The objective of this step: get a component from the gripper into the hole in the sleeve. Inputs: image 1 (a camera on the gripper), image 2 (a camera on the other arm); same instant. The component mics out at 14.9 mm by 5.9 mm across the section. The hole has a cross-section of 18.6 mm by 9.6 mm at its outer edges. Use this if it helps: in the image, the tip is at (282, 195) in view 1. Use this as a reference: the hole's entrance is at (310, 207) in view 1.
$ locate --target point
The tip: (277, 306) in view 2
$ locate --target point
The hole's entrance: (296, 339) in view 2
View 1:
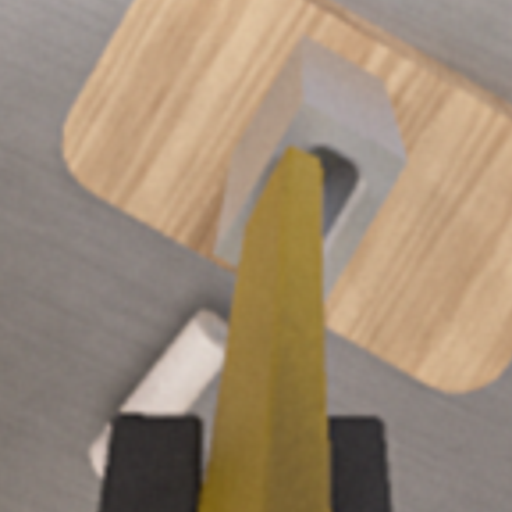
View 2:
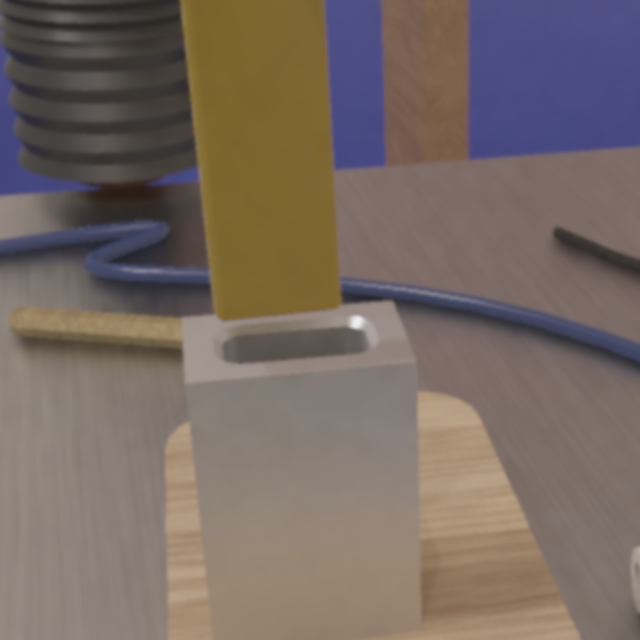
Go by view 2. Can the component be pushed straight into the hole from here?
Not yet. Twist the component 2° clockwise, as seen from its back end. Move the component 2.0 mm right and 6.5 mm to the far side. Then push it straight in.
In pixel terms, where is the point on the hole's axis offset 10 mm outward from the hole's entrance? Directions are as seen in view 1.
(311, 237)
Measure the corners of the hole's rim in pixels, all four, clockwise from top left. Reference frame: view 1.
(314, 142), (366, 172), (307, 273), (254, 243)
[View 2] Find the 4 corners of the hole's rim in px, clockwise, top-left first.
(220, 329), (363, 317), (373, 348), (224, 362)
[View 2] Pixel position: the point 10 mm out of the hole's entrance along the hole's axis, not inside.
(291, 267)
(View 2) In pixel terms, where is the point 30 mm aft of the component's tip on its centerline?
(258, 63)
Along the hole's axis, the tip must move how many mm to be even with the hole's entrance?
7.7 mm
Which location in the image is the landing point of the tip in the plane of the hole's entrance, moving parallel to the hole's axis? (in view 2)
(281, 362)
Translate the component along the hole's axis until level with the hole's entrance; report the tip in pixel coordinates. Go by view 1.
(283, 174)
